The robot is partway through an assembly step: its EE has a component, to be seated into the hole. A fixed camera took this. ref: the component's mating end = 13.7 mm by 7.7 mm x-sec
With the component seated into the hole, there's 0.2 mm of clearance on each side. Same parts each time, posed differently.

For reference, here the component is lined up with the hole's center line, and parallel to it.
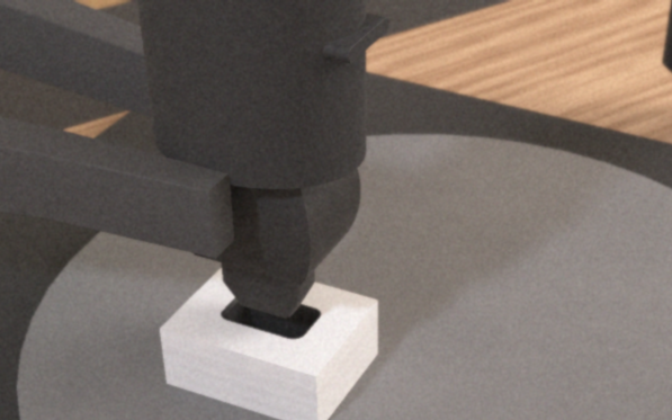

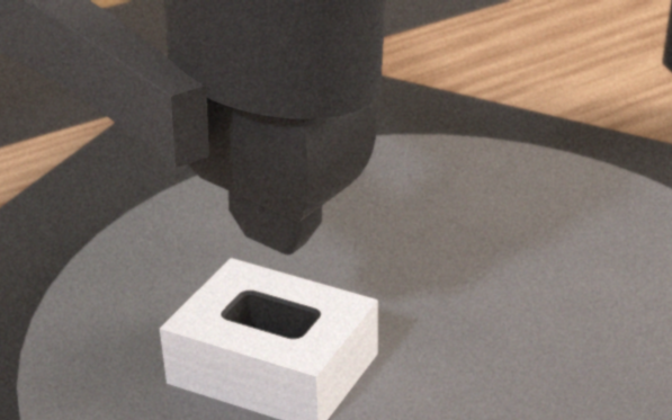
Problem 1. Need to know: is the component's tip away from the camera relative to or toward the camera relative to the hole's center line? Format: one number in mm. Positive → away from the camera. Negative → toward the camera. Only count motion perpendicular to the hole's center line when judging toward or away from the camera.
+1.1
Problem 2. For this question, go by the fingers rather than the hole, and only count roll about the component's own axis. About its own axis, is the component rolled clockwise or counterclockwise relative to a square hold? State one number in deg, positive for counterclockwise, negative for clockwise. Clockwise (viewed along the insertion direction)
+17

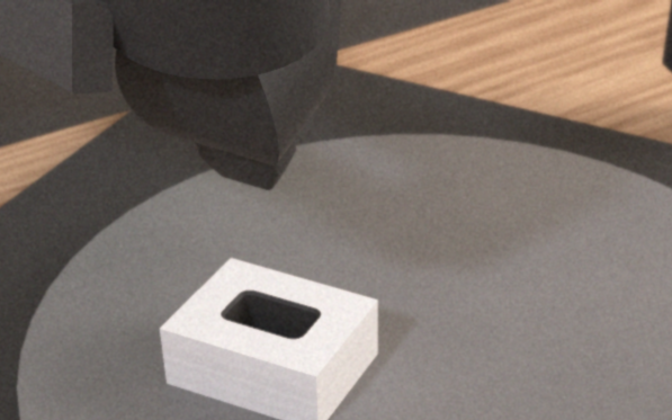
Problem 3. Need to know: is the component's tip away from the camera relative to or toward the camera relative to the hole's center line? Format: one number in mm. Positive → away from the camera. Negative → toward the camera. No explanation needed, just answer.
+0.8
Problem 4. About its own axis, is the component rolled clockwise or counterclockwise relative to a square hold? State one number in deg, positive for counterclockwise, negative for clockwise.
+31

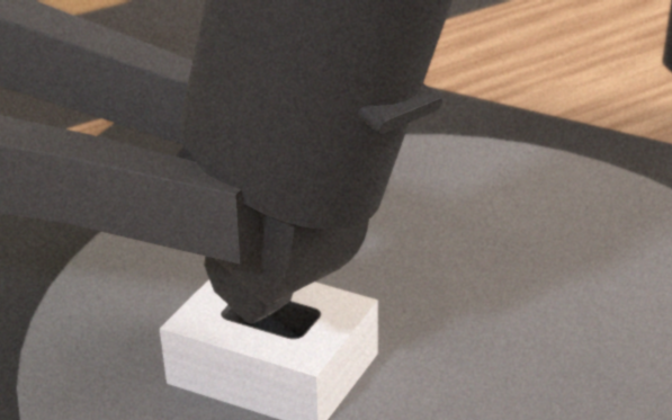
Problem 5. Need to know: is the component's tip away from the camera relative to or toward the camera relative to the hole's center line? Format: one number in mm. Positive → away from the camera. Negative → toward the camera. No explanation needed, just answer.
-3.8
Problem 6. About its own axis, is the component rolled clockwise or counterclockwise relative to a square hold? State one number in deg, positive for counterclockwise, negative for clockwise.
-17

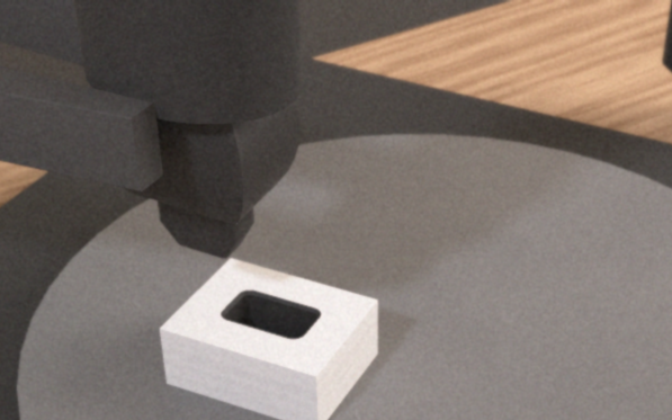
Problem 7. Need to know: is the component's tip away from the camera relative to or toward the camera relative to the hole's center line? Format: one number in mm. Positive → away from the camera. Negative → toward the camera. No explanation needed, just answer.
+4.2
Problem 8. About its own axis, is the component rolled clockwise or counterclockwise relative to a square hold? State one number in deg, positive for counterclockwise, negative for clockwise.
0

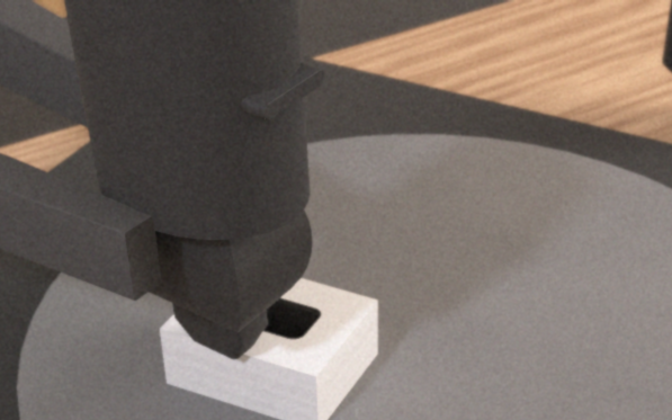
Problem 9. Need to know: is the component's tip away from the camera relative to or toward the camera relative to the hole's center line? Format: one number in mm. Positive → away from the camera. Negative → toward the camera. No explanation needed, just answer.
-6.9
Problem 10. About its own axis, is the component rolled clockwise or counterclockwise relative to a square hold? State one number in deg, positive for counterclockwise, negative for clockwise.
0

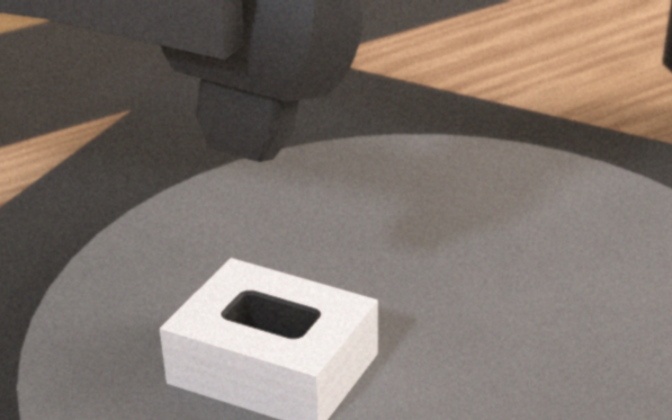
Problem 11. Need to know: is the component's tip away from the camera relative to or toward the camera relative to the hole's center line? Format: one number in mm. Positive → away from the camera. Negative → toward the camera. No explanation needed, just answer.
+1.8

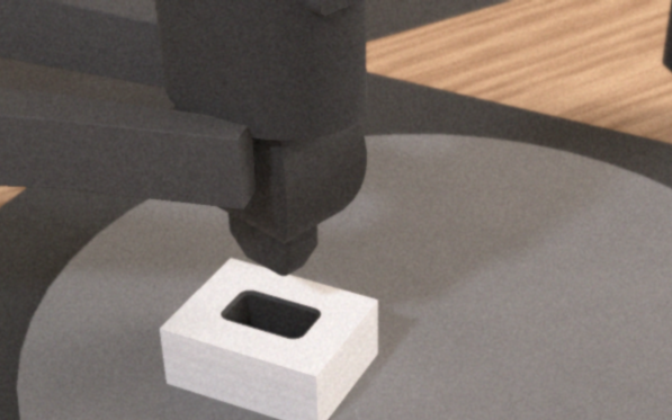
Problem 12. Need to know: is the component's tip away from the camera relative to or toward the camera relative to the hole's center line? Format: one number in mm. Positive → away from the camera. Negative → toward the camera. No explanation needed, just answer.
+1.6
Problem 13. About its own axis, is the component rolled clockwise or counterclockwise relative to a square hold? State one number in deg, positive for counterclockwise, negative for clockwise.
-27
